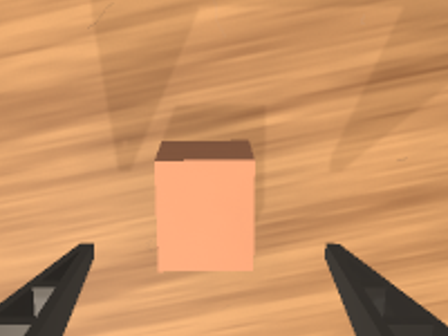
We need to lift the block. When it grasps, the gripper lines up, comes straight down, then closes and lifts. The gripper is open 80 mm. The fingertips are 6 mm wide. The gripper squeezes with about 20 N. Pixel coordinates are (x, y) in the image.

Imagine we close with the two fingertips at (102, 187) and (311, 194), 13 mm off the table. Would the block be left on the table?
No.
